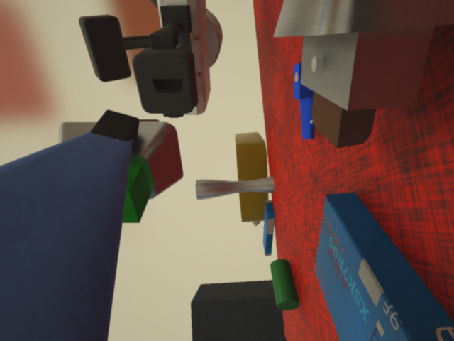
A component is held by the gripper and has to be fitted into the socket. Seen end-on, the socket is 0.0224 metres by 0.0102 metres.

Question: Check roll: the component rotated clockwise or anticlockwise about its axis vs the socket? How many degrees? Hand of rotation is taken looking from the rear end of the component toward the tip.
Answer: 0°
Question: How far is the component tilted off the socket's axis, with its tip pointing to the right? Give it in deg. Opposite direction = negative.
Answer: 0
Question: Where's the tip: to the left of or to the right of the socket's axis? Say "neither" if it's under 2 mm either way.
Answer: neither
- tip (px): (142, 126)
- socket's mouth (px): (168, 86)
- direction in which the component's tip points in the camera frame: [0.03, -0.60, 0.80]
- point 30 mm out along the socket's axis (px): (157, 102)
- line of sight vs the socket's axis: 23°
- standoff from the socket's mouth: 63 mm
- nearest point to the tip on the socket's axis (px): (141, 126)
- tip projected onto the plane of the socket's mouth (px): (168, 86)
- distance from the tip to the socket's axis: 0 mm
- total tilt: 1°
